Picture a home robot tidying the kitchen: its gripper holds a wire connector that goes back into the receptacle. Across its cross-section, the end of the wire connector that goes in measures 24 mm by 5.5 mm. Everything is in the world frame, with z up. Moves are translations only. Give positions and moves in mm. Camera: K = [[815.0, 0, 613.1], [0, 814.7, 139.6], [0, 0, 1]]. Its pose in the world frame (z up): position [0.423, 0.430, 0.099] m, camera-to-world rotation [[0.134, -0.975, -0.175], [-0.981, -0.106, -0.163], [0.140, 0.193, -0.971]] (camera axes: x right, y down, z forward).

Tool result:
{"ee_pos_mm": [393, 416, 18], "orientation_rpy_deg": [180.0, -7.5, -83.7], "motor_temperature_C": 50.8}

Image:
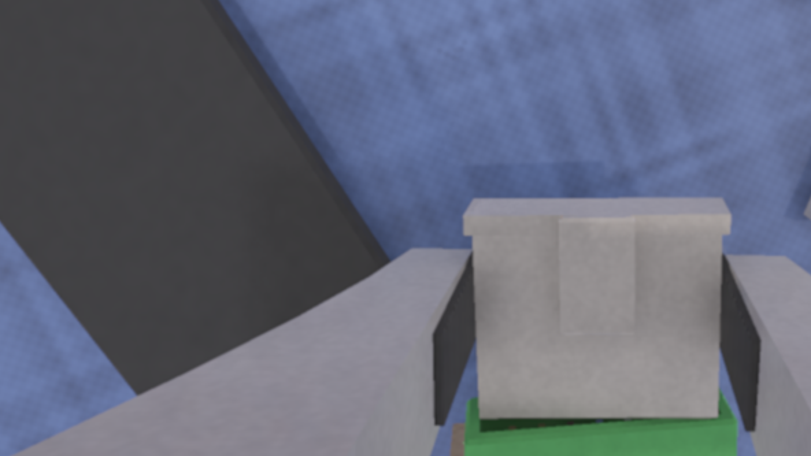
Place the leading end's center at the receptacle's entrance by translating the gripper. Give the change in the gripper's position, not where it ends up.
[0, 0, 0]
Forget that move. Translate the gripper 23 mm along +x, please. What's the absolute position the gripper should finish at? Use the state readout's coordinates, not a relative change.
[416, 416, 18]
